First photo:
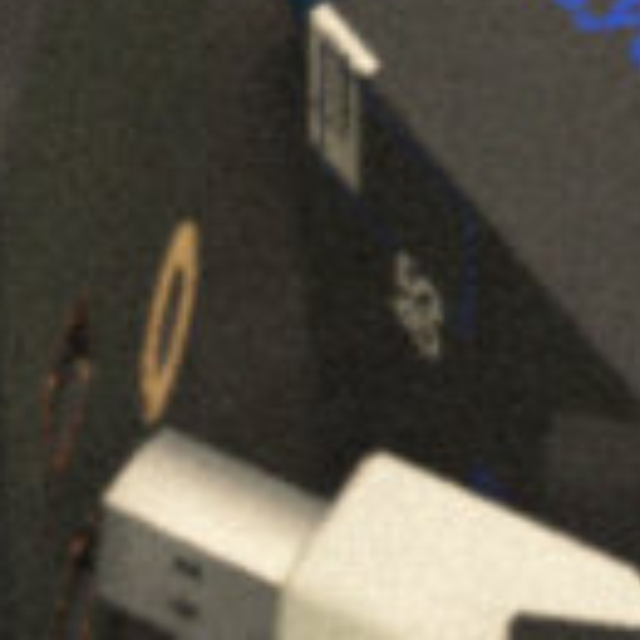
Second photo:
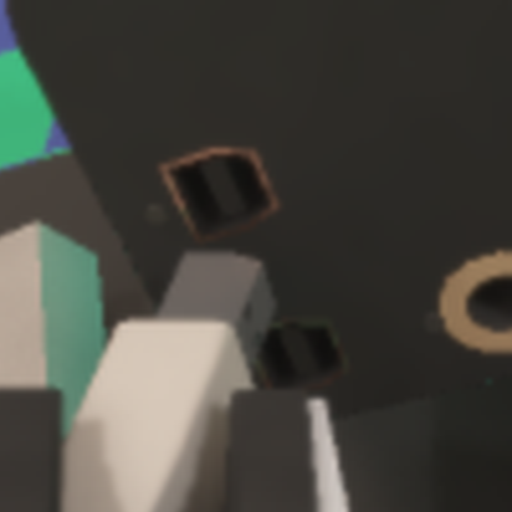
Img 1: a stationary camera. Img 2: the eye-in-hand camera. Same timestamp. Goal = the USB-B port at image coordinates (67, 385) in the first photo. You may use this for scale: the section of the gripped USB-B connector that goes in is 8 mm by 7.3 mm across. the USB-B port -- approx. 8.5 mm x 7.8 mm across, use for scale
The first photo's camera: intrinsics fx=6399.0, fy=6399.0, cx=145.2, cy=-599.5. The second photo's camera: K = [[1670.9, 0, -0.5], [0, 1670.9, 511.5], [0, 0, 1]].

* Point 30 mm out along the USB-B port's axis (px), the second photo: (198, 412)

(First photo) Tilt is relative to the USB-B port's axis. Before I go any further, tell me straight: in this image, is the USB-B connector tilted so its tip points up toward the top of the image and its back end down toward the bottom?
Yes

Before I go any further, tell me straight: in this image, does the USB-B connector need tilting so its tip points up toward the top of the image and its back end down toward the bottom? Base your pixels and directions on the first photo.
No
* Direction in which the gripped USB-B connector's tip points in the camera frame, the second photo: [0.36, -0.76, 0.54]
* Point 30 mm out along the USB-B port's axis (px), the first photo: (601, 499)
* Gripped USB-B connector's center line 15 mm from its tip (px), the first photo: (366, 615)
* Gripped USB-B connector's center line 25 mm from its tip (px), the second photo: (150, 481)
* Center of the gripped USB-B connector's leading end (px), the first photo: (128, 502)

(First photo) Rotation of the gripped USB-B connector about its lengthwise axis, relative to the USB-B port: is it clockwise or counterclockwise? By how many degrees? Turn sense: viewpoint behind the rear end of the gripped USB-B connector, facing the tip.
Clockwise, 7°

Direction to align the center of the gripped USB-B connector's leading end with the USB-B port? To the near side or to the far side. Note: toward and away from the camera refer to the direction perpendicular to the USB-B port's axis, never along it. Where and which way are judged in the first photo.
Near side

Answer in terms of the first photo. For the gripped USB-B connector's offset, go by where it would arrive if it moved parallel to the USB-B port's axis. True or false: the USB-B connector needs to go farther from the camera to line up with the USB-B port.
False
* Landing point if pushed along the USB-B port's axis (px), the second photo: (235, 258)
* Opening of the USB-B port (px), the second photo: (222, 192)
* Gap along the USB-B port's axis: 4 mm

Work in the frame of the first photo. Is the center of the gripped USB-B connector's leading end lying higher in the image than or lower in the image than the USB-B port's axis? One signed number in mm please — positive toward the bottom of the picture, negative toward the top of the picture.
6

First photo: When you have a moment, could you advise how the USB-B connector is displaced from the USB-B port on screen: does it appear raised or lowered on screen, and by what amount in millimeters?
Lowered, 6 mm

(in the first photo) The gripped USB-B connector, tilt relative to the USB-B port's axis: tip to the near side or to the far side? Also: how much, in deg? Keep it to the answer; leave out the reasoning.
Far side, 7°

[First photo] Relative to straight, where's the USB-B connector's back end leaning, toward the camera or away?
It's leaning toward the camera.
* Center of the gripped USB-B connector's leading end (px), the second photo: (232, 282)
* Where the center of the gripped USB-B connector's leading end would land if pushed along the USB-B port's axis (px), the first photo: (63, 488)

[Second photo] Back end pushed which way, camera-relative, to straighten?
Toward the camera.

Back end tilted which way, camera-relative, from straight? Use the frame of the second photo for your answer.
Away from the camera.
